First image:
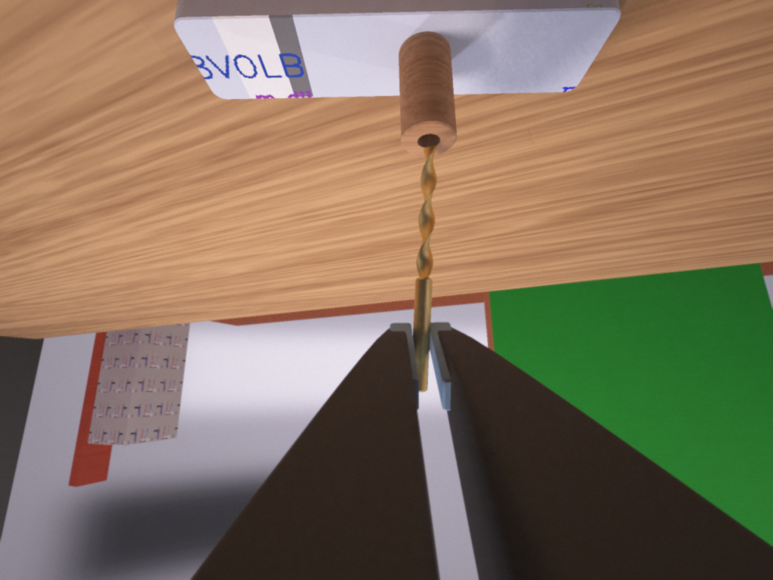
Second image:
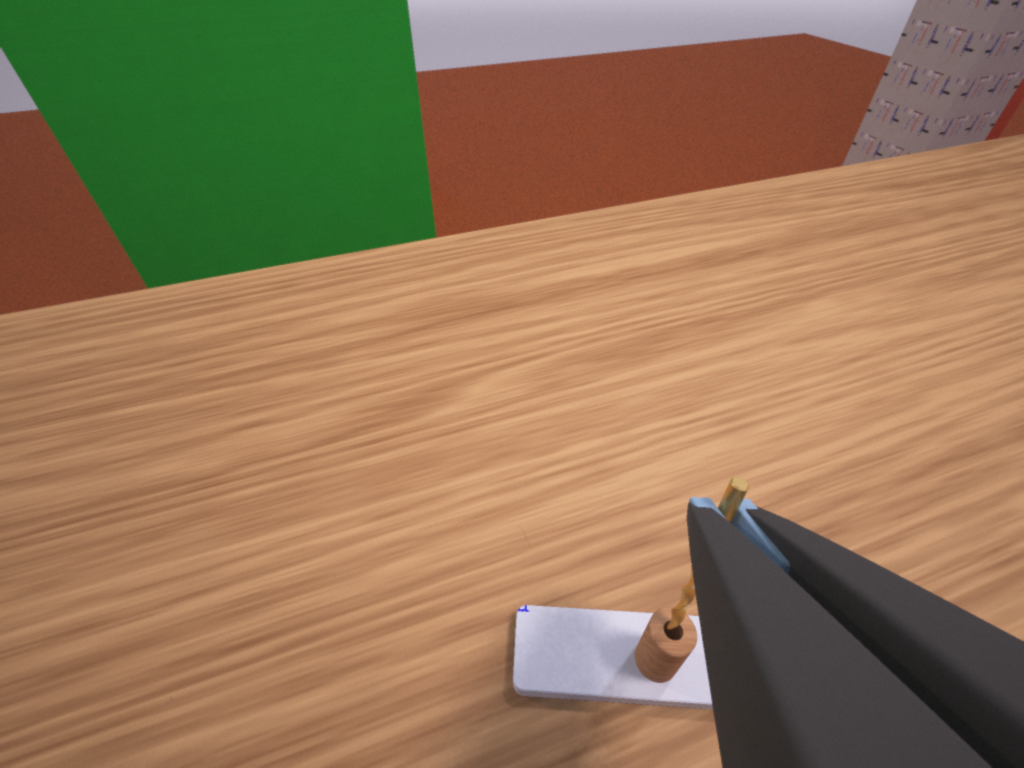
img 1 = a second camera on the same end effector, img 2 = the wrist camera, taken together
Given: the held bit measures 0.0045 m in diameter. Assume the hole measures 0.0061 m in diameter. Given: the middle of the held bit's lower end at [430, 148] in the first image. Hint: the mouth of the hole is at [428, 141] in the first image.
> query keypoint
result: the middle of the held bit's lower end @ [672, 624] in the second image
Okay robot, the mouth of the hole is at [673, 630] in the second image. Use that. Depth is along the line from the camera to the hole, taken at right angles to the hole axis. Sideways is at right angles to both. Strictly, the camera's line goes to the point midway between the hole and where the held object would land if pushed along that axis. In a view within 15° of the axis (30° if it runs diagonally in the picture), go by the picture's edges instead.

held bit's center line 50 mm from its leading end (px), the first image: [421, 333]
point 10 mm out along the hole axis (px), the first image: [430, 174]
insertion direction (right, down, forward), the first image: [-0.01, -0.97, 0.26]
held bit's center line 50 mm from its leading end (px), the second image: [721, 521]
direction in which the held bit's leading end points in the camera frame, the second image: [-0.07, 0.82, 0.57]
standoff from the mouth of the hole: 1.4 mm
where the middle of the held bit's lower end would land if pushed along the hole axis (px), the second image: [671, 626]
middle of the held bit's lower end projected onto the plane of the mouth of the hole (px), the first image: [429, 143]
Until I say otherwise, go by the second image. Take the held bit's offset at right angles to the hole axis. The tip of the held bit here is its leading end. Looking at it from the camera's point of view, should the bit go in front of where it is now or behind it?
front
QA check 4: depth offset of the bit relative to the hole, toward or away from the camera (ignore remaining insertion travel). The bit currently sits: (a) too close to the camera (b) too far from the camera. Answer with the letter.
b
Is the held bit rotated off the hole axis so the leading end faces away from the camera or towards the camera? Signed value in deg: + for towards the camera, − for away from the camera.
+10
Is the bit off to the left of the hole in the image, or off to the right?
It's off to the left.
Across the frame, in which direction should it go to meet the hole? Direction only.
right
